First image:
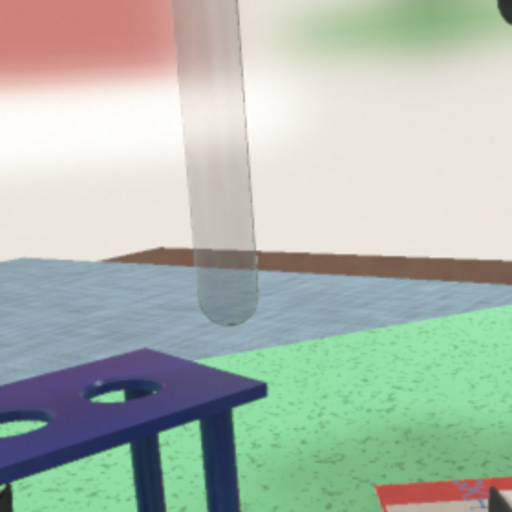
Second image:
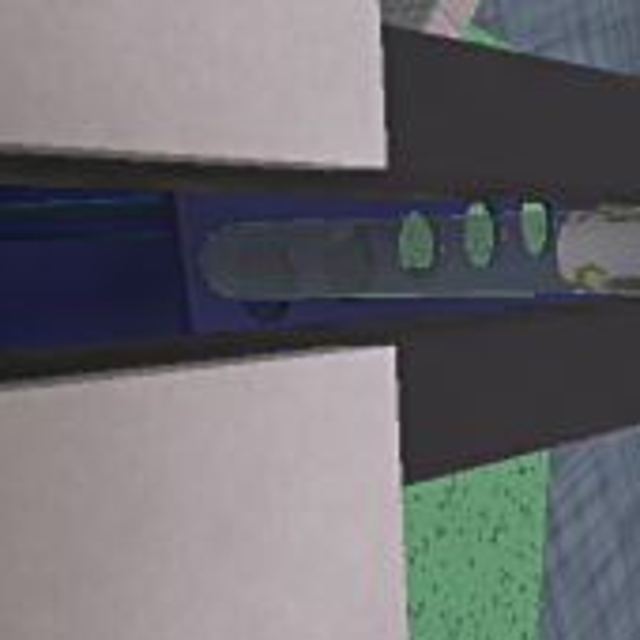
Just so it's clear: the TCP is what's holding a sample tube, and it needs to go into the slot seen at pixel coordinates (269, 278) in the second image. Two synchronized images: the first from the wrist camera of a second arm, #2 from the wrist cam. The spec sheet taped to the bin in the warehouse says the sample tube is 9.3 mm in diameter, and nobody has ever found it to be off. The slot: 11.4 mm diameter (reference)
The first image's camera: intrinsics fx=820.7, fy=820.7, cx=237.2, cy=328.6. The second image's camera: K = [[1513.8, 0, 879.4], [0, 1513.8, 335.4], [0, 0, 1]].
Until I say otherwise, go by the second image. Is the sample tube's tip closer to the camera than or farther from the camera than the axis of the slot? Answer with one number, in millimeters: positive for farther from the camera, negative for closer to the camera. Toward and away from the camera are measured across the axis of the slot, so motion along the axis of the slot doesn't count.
-18

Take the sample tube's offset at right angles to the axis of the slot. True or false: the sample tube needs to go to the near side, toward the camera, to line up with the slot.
False

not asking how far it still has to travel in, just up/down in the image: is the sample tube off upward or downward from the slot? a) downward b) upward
b

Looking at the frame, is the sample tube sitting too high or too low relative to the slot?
Too high

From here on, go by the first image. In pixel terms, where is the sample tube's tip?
[230, 325]

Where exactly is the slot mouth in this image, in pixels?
[122, 388]

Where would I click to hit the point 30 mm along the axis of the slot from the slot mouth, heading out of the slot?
[98, 178]

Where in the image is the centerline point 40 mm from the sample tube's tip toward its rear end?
[208, 48]

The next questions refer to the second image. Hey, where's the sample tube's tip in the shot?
[211, 261]

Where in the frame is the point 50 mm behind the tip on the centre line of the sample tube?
[573, 252]

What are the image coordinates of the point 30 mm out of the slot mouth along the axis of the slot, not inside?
[461, 274]

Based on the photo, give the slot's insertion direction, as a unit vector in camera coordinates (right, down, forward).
[-0.95, 0.01, 0.31]

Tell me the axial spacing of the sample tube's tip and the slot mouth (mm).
6 mm

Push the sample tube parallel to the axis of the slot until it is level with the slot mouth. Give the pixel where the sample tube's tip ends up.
[169, 263]

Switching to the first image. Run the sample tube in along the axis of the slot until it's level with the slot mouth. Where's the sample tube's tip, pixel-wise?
[234, 365]
